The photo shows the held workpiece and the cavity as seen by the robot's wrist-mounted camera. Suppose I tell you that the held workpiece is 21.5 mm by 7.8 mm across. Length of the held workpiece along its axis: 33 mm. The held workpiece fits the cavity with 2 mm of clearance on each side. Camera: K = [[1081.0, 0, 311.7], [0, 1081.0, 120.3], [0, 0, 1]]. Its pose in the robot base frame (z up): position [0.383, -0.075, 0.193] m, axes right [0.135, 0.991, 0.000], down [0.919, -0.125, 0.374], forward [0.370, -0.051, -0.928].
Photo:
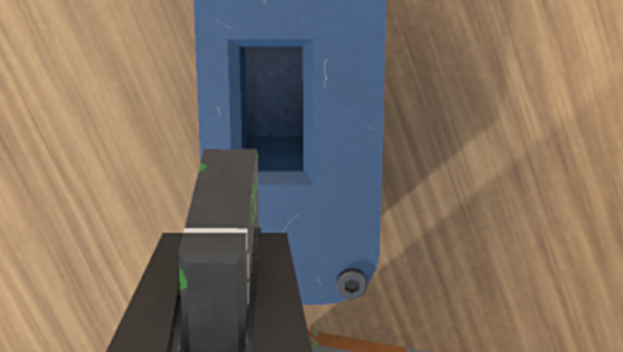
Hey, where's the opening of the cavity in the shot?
(271, 114)

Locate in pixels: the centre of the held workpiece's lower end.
(232, 212)

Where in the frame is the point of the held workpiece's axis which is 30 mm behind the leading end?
(215, 321)

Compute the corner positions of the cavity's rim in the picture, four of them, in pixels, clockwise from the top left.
(238, 49), (302, 49), (303, 175), (241, 175)

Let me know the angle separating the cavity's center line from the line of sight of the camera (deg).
22 deg

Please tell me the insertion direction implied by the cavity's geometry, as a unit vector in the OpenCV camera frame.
[0.00, -0.37, 0.93]

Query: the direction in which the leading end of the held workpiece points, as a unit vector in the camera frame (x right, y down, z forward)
[0.00, -0.37, 0.93]

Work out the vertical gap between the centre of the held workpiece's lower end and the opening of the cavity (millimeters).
44.1 mm

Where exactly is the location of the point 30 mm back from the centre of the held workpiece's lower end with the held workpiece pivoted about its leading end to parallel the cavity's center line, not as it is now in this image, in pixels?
(216, 321)

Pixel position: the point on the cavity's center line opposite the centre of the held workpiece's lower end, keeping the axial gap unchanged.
(261, 221)

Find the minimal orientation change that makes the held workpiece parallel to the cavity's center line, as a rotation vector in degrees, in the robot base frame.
[0, 0, 0]

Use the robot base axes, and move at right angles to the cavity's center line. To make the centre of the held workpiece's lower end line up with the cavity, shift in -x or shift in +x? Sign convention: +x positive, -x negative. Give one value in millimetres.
2.1

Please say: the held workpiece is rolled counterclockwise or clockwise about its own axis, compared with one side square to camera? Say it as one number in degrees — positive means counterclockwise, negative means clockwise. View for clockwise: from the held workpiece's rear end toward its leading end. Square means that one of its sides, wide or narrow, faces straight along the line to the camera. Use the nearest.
10

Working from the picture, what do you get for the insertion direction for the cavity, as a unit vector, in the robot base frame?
[0.00, 0.00, -1.00]

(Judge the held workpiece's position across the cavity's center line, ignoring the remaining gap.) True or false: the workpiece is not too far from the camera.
True

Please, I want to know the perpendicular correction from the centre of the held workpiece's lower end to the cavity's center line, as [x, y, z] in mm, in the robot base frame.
[2.1, 4.0, 0.0]
